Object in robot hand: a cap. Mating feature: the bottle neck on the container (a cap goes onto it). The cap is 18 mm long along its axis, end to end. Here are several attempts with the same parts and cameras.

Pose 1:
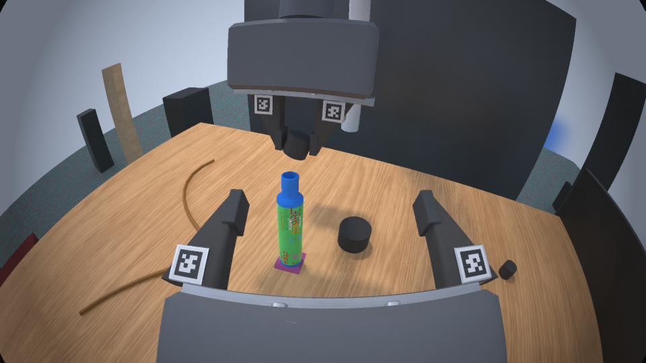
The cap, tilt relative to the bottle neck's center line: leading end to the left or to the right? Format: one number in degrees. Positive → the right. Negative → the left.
-19.9
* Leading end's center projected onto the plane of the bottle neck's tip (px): [293, 170]

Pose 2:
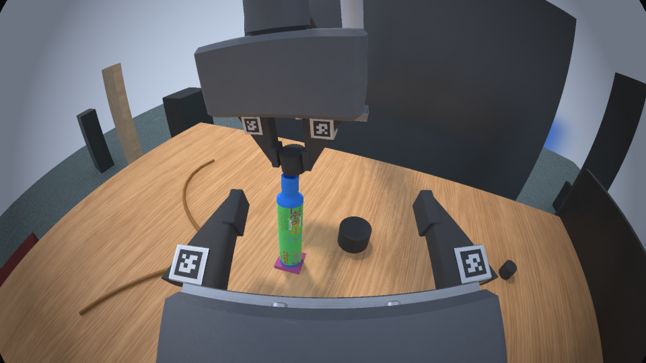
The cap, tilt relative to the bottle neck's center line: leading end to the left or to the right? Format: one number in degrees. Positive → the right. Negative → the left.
+7.7
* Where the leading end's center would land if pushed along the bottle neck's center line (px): [294, 175]
